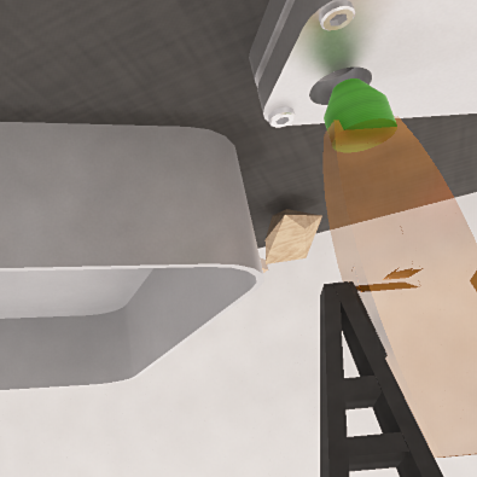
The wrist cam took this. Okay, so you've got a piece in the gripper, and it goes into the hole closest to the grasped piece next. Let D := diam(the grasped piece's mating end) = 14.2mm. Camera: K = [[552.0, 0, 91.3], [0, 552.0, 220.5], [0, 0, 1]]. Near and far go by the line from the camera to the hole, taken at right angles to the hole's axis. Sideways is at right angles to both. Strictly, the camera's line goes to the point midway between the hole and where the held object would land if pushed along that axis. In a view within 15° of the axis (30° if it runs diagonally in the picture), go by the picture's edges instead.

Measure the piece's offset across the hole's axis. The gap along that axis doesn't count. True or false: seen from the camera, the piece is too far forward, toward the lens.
True
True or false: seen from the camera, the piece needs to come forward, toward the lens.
False
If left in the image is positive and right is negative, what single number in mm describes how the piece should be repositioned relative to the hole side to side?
+1.4 mm
